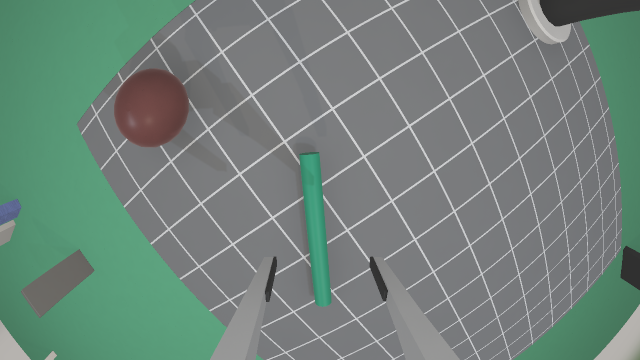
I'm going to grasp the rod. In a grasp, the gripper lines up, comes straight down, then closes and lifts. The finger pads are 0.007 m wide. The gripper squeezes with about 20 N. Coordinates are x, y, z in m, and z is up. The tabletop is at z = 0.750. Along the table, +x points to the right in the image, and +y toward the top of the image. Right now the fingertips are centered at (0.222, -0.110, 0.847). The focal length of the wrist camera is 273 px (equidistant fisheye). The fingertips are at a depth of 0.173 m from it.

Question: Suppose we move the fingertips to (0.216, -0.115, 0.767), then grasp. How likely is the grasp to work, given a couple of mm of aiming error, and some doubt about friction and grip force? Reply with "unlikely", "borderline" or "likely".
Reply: unlikely

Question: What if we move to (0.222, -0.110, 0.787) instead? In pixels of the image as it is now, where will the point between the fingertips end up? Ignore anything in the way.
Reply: (320, 227)

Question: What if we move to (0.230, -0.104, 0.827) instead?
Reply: (334, 241)

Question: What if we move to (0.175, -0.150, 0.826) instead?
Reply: (262, 291)
